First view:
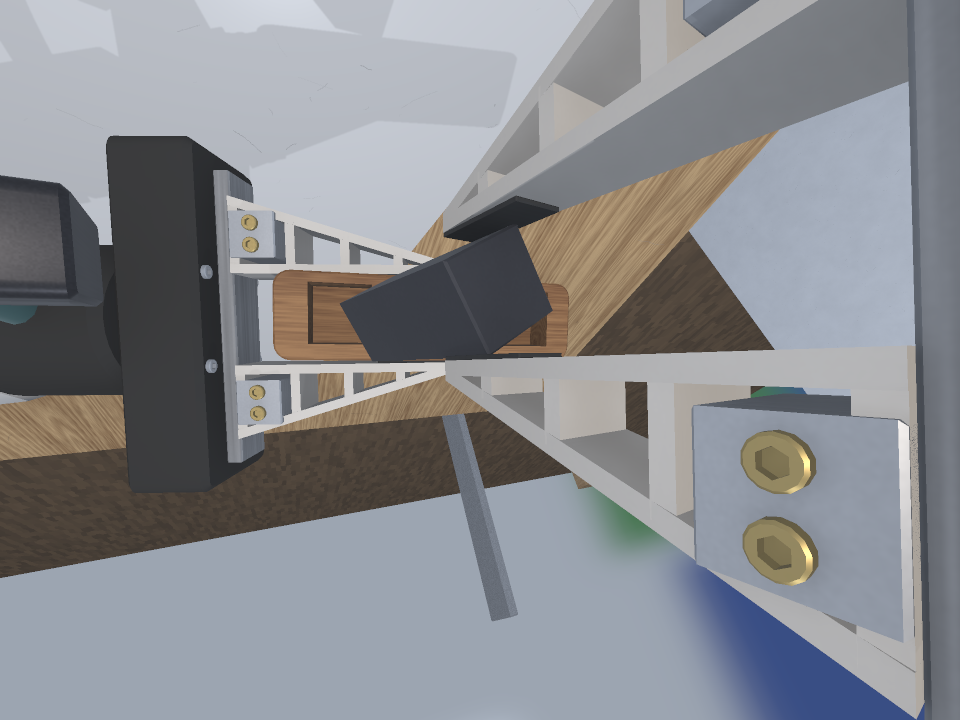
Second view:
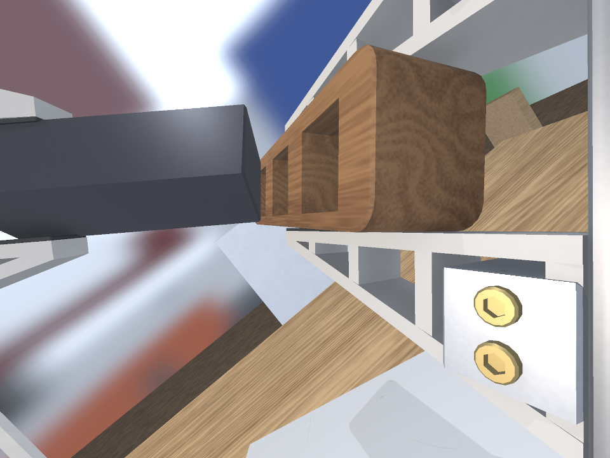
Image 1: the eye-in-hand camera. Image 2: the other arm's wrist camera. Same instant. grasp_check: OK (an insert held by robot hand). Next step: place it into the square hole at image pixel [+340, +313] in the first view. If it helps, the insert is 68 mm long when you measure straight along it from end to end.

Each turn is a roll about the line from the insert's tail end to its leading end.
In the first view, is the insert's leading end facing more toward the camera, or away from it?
away

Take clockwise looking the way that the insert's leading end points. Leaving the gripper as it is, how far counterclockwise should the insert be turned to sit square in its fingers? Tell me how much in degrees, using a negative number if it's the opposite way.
-30

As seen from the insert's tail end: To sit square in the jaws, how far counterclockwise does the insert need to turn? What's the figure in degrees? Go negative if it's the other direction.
-30

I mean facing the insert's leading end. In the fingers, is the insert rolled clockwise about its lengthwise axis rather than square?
yes

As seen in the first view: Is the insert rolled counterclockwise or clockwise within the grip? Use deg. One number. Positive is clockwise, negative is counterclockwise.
-30
